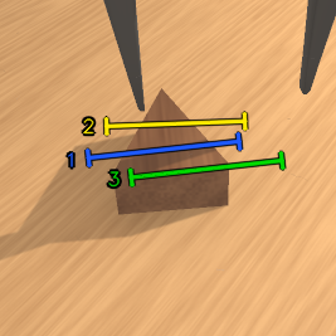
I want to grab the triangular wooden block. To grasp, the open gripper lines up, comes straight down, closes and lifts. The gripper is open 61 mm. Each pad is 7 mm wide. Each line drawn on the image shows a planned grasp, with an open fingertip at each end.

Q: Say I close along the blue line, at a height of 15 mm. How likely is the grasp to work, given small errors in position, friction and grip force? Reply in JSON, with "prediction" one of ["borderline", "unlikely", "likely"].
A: {"prediction": "likely"}
